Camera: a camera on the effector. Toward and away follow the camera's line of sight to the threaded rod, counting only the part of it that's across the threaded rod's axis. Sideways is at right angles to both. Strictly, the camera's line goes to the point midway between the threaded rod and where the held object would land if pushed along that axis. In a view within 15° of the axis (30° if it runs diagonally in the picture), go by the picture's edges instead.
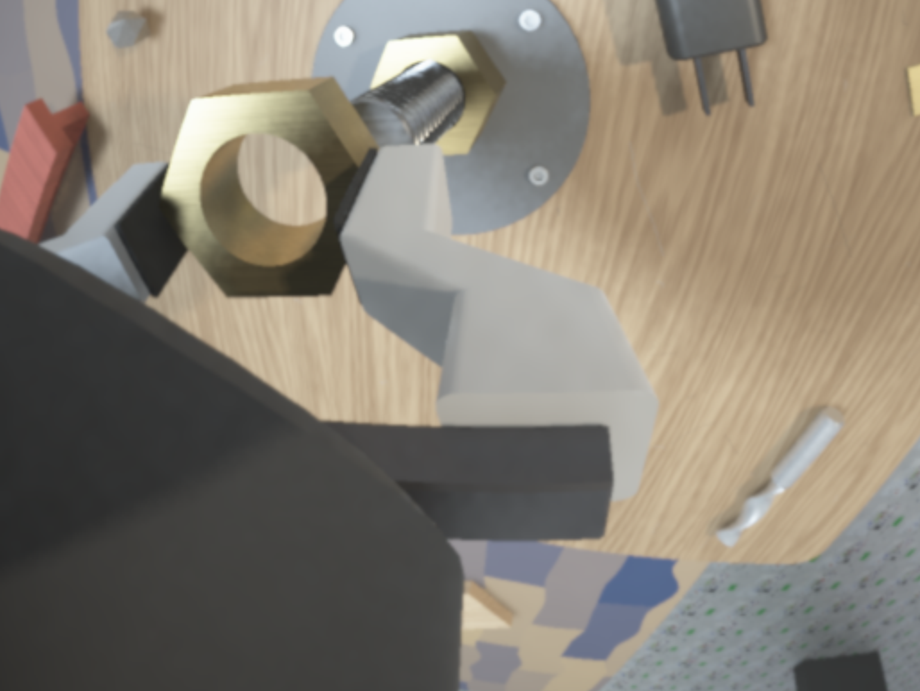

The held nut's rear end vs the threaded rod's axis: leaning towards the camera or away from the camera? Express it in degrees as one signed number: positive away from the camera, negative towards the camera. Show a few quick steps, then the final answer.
Leading end at (291, 170)
10 mm back along its center line: (274, 187)
If it were straight, that would be at (261, 192)
The difference has a component of 11.8 px towards the camera
At about 4.61 px/mm, that's 11.8 / 4.61 = 2.6 mm
Its rear end leans asin(2.6 / 10) = 15° that way, so its leading end points away from the camera
=> -15
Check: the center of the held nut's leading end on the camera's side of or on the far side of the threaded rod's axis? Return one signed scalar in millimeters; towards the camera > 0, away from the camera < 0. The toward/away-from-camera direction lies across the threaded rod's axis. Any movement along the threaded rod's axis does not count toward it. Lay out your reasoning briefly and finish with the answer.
Leading end at (291, 170), threaded rod at (368, 145)
Gap along the axis ≈ 18.1 mm
Pushed straight on, it lands at (334, 138)
Its miss has a component of 22.9 px away from the camera
Scale that way ≈ 4.21 px/mm
Offset = 22.9 / 4.21 = 5.4 mm
=> -5.4
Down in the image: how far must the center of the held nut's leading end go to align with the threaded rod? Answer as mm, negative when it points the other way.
5.4
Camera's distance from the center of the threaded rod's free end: 11.3 cm
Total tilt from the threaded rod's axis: 15 deg
